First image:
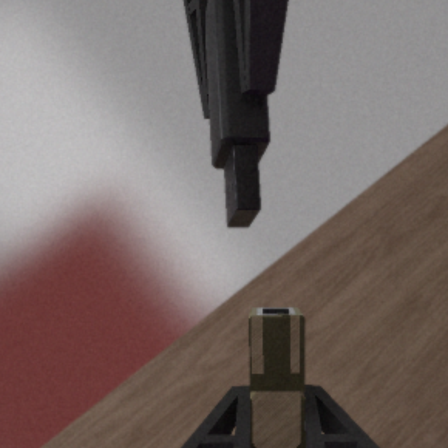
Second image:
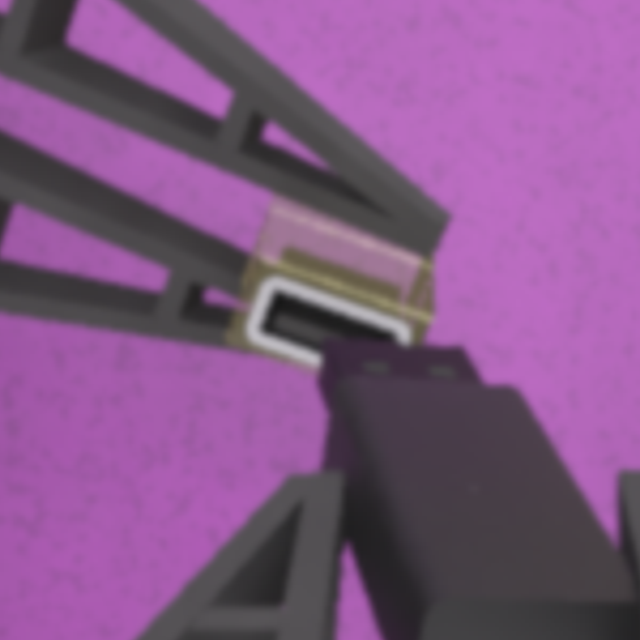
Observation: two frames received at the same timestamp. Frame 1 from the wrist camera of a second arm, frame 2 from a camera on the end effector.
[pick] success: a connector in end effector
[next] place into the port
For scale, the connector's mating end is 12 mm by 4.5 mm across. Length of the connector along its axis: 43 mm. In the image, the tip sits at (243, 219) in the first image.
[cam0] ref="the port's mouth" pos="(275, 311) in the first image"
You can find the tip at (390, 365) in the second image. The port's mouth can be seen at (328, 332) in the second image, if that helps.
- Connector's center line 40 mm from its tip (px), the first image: (232, 14)
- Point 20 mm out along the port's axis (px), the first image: (274, 198)
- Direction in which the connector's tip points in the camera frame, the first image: [0.06, 0.99, -0.10]
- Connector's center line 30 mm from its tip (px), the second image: (478, 550)
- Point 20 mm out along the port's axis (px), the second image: (313, 423)
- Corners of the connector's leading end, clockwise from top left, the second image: (322, 336), (465, 345), (456, 394), (315, 386)
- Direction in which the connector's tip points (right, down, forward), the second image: [-0.20, -0.39, 0.90]
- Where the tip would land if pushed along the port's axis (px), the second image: (395, 294)
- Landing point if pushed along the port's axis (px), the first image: (245, 309)
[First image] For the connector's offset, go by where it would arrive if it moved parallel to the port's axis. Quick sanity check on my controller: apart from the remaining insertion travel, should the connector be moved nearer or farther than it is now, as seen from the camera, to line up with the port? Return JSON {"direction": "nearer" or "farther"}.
{"direction": "nearer"}
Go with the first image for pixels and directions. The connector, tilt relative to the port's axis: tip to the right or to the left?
Right
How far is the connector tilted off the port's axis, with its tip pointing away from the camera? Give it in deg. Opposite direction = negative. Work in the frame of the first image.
-13
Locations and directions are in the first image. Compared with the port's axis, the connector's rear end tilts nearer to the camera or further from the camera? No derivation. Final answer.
Further
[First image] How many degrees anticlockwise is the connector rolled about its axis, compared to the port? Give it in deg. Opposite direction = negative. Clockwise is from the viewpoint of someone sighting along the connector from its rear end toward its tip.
12
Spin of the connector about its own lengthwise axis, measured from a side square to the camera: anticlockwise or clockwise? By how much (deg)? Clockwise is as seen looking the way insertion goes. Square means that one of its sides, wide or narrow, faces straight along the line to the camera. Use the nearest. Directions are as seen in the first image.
Anticlockwise, 11°
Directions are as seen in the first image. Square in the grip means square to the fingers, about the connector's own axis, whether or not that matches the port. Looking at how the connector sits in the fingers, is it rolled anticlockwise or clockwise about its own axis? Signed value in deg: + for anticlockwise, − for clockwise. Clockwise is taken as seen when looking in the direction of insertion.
-10
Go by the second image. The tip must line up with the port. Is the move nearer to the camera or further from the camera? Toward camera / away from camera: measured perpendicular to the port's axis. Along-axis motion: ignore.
Further
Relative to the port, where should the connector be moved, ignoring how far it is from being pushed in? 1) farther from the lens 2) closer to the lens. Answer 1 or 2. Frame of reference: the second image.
1
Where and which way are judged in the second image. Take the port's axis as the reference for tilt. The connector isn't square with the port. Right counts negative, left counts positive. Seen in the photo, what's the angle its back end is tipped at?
-13°
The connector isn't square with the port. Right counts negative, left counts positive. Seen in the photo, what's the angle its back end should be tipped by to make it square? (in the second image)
13°
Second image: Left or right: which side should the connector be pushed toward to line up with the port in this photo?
left
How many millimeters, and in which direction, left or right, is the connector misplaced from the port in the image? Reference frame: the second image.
5.6 mm, right
